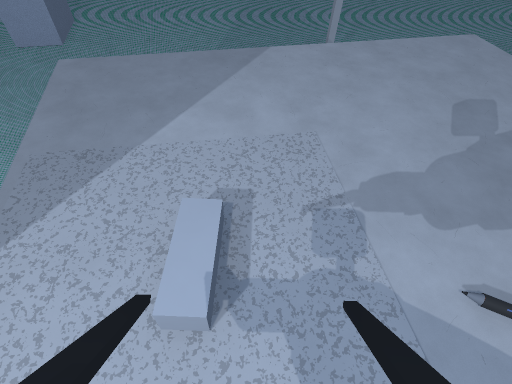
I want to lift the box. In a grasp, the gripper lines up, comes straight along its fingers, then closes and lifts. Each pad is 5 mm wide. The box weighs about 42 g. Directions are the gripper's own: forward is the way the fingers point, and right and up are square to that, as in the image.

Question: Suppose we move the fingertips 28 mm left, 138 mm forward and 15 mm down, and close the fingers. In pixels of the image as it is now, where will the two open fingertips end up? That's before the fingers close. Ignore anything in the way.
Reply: [170, 253] and [272, 257]

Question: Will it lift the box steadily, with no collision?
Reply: Yes

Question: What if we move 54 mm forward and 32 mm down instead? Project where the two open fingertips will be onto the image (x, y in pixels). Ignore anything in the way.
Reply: [175, 310] and [317, 315]

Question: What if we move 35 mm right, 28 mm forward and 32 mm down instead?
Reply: [221, 331] and [382, 336]

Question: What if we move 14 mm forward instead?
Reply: [159, 287] and [335, 293]

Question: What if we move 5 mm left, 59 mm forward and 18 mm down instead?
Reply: [171, 287] and [310, 292]

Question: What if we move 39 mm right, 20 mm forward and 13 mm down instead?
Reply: [228, 307] and [396, 312]

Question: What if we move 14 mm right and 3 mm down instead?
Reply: [178, 304] and [369, 310]

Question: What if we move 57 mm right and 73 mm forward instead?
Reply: [256, 260] and [386, 264]
